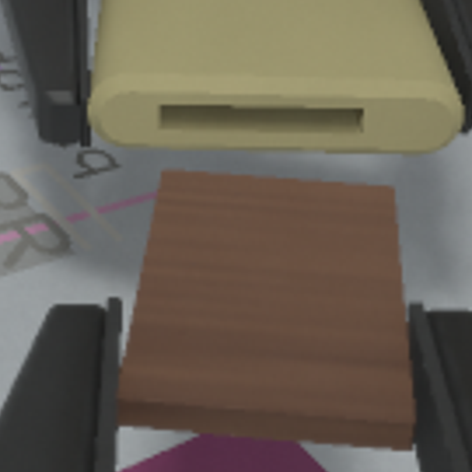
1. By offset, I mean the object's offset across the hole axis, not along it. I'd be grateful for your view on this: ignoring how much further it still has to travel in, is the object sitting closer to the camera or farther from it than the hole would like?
closer
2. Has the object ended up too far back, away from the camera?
No
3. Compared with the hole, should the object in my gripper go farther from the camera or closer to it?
It should go farther from the camera.
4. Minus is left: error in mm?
0.9 mm
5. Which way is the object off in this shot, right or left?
It's off to the right.
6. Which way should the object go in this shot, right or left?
It should go left.
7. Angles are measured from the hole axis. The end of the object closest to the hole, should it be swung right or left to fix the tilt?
It should be swung left.
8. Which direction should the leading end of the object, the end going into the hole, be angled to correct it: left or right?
left
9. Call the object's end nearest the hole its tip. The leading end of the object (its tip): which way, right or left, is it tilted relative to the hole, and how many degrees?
Right, 5.8°
